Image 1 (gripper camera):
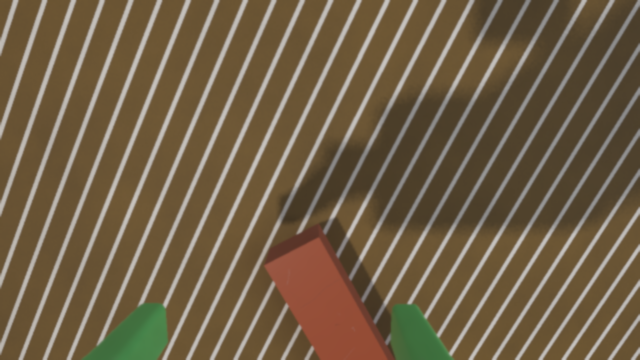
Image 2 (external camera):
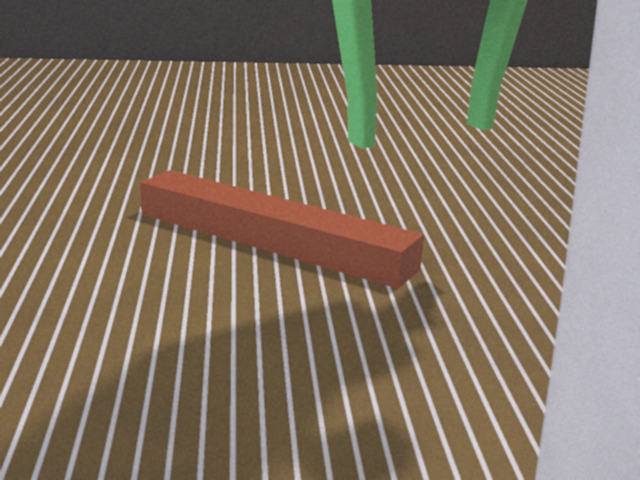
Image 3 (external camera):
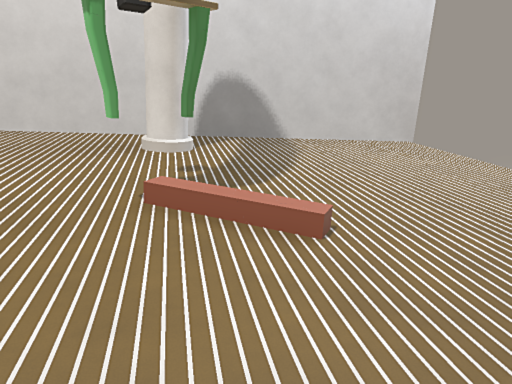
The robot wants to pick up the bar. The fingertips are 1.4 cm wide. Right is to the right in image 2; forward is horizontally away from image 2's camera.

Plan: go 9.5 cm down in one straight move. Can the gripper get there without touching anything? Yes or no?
No
